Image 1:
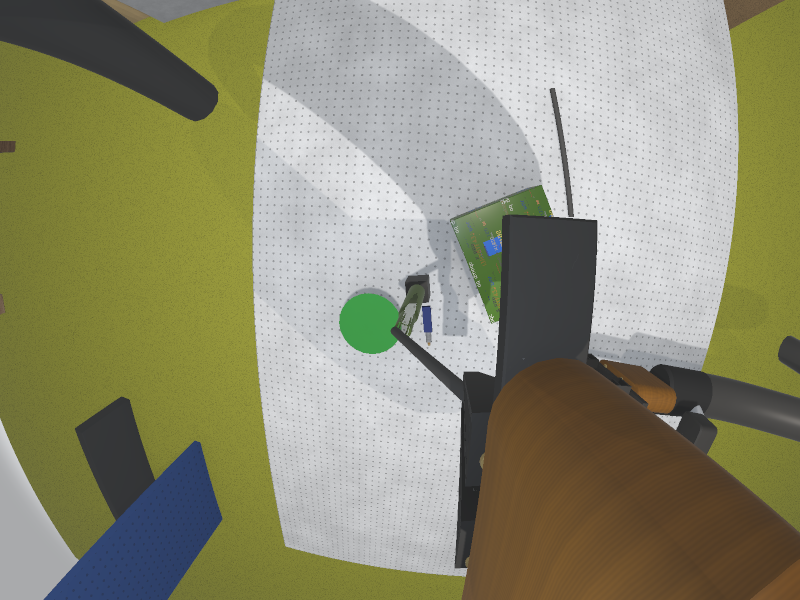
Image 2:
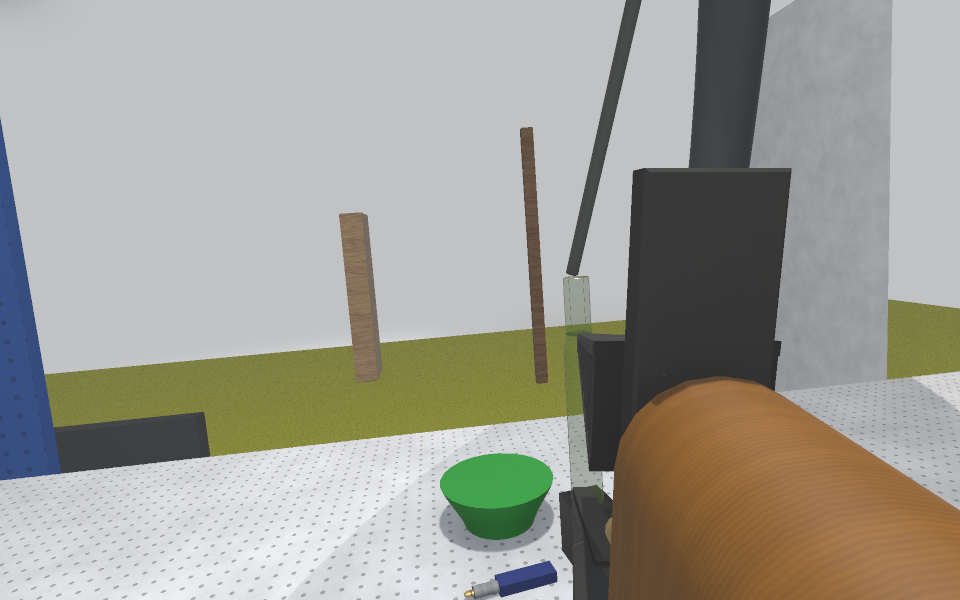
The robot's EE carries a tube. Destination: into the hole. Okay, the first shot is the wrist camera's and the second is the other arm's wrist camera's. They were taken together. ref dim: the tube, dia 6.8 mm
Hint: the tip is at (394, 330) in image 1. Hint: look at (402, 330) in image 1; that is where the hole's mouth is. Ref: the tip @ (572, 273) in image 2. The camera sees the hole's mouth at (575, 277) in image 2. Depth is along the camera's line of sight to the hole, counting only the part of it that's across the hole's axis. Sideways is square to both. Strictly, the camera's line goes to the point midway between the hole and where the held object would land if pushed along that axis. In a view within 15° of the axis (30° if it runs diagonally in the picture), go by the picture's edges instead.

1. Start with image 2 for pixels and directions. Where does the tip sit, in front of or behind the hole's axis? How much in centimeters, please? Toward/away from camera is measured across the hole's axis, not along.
0.5 cm behind
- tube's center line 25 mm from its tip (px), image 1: (402, 337)
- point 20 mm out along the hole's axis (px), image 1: (399, 339)
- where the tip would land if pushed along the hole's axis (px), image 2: (572, 276)
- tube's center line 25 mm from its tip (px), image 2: (581, 230)

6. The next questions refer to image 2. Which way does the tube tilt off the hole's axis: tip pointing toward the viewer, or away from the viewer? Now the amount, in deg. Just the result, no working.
17° away

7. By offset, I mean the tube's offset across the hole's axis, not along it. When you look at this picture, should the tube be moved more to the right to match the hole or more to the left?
right

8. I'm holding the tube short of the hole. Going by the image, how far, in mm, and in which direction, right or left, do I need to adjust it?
2 mm, right
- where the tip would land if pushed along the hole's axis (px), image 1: (395, 330)

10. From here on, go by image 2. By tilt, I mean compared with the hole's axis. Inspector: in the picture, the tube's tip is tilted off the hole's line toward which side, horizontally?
Left

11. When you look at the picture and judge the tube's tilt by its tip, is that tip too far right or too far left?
The tip is too far left.
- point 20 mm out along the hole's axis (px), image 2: (573, 239)

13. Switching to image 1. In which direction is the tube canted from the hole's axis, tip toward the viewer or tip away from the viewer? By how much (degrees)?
15° away

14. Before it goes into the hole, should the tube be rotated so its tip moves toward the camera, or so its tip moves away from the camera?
It should be rotated so its tip moves toward the camera.
